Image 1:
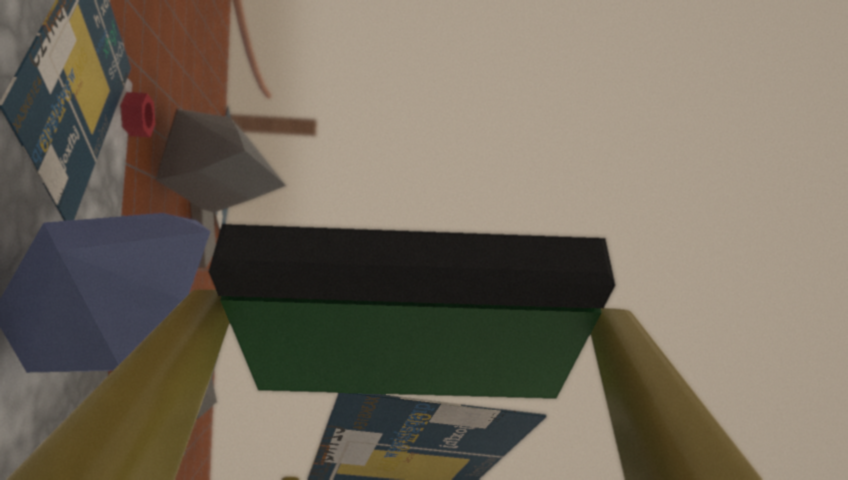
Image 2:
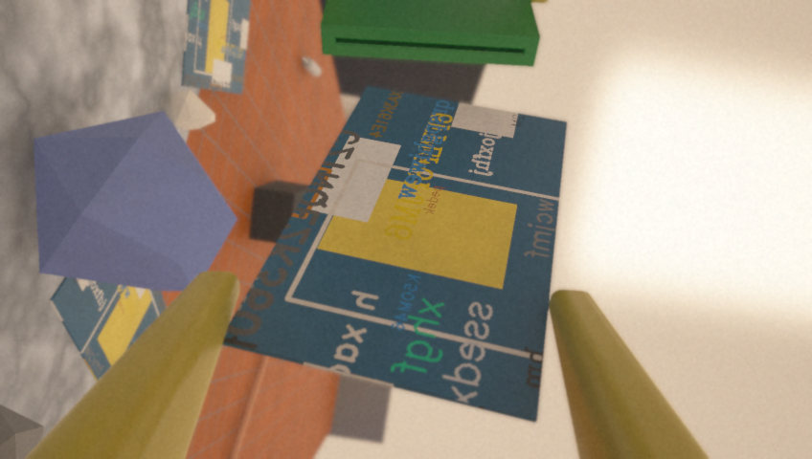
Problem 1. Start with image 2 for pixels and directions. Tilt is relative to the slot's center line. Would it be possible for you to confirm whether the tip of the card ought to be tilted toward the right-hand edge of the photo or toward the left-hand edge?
It ought to be tilted toward the left-hand edge.
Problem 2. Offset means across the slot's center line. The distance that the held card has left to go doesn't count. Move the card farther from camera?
No
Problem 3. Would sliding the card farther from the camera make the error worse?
Yes
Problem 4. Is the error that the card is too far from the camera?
Yes
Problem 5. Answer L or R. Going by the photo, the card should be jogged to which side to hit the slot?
L
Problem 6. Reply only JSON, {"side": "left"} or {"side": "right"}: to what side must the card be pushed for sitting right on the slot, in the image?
{"side": "left"}
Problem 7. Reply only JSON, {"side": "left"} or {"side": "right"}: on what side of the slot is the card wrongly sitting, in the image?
{"side": "right"}
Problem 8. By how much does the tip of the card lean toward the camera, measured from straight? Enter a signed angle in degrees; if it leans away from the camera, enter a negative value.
-1.9°
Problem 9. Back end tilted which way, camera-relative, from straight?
Toward the camera.
